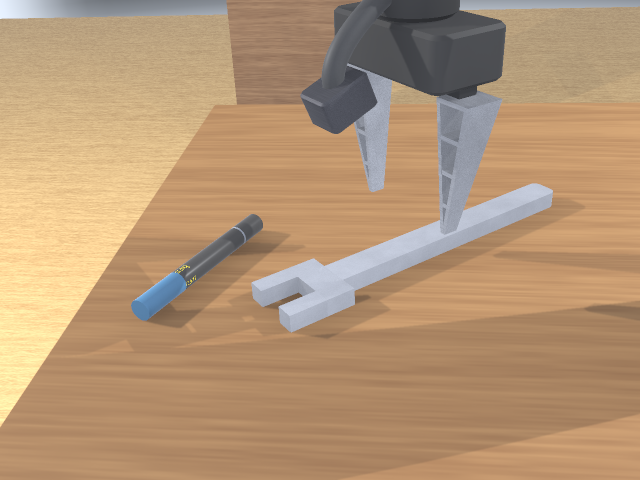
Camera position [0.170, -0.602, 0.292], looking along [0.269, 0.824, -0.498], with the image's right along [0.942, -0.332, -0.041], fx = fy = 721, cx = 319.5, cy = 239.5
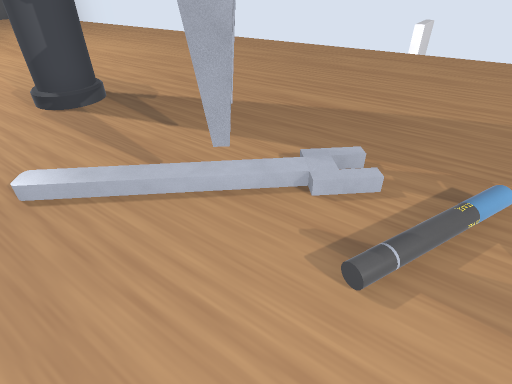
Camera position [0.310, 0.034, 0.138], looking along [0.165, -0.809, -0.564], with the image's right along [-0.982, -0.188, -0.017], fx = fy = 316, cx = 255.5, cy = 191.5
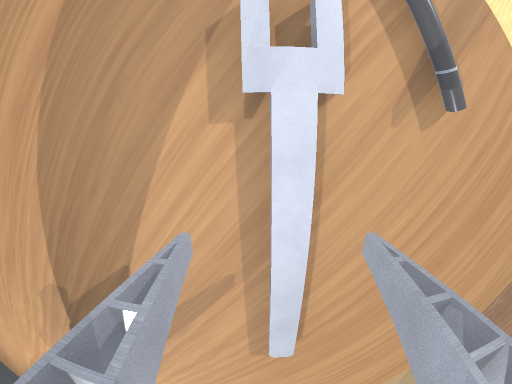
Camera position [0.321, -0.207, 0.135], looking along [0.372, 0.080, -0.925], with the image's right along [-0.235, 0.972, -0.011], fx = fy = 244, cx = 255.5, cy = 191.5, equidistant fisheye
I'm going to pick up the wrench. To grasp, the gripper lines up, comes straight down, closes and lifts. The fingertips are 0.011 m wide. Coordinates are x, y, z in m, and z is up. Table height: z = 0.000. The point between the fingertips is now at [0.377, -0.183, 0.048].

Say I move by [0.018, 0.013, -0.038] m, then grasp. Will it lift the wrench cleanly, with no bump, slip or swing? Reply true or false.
true

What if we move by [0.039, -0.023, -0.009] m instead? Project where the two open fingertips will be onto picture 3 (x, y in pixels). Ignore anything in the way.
[151, 278] and [289, 285]

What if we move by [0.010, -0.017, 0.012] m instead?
[146, 266] and [329, 271]
